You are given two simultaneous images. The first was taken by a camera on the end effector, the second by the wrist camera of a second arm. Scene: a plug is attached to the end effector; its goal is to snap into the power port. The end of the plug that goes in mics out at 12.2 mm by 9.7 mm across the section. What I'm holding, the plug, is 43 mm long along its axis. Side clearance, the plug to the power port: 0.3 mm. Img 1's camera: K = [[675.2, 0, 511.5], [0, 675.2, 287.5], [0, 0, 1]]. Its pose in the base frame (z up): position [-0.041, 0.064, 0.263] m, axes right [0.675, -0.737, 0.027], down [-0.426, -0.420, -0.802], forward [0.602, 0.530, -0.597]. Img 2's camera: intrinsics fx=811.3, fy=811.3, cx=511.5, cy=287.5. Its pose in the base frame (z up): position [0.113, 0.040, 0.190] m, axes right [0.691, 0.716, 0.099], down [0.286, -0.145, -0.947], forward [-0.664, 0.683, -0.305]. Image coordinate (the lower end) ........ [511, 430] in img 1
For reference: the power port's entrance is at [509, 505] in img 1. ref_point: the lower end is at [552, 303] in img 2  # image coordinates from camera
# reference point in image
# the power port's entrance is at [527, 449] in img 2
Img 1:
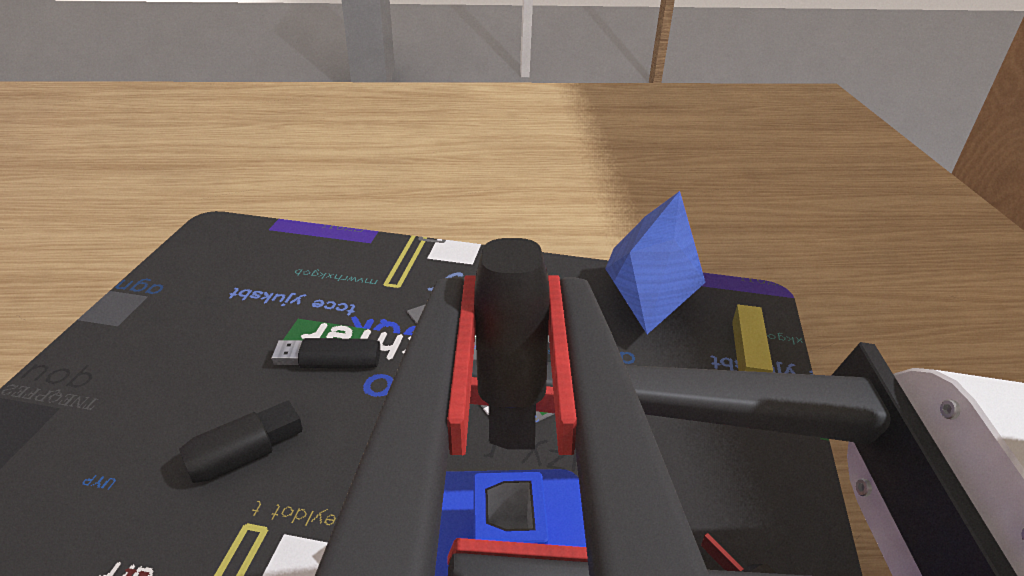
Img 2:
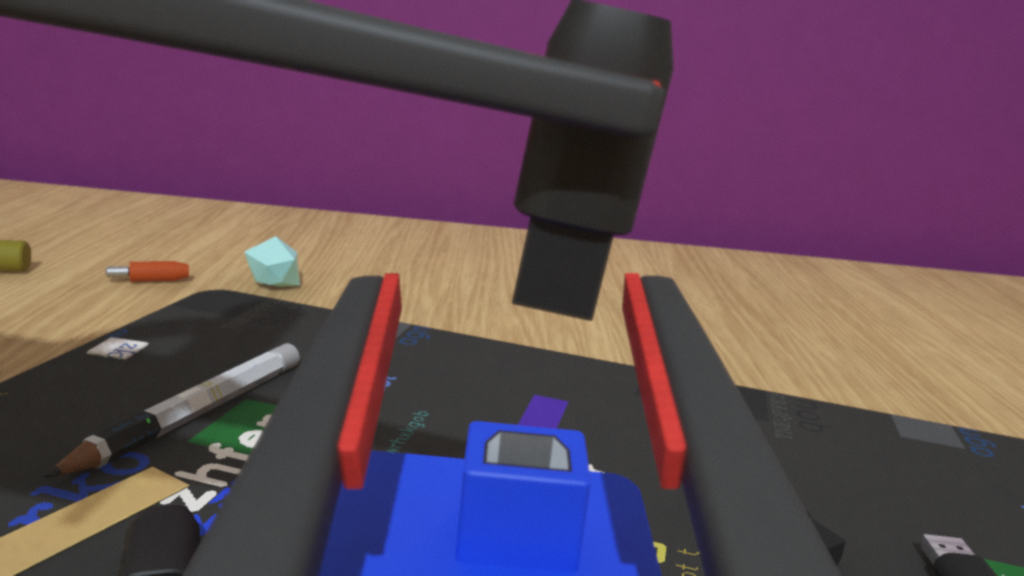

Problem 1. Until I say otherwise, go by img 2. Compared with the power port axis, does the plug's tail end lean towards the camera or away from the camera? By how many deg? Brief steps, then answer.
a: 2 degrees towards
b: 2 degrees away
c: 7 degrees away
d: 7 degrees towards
If it were straight, the plug would be seen about 71° from end-on
It's seen about 73° from end-on
Its tail end leans 73 - 71 = 2° away from the camera, so its lower end points towards the camera
Final answer: b
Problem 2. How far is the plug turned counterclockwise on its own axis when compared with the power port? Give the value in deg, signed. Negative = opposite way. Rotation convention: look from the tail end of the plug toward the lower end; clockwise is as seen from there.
-3
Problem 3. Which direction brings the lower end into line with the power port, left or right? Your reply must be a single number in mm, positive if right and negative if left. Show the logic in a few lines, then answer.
Lower end at [552, 303], power port at [527, 449]
Gap along the axis ≈ 25.3 mm
Pushed straight in, it lands at [534, 450]
Its miss has a component of 6.9 px right
Scale that way ≈ 6.15 px/mm
Offset = 6.9 / 6.15 = 1.1 mm
Final answer: -1.1
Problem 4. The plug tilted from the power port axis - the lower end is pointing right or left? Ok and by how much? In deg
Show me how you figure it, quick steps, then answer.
Lower end at [552, 303]
30 mm back along its center line: [597, 107]
If it were straight, that would be at [576, 104]
The difference has a component of 22.0 px right
At about 7.04 px/mm, that's 22.0 / 7.04 = 3.1 mm
Its tail end leans asin(3.1 / 30) = 6° that way, so its lower end points left
Final answer: Left, 6 degrees
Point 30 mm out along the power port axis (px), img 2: [548, 274]
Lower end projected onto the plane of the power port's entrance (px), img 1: [509, 501]
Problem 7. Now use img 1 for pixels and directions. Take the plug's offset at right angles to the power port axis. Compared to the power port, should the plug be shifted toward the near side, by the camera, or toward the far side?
Toward the near side, 1.1 mm.
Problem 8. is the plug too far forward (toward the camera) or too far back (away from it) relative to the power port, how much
too far back, 1.1 mm
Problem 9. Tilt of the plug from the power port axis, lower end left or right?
Right
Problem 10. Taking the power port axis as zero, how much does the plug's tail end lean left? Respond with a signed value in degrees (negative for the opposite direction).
2
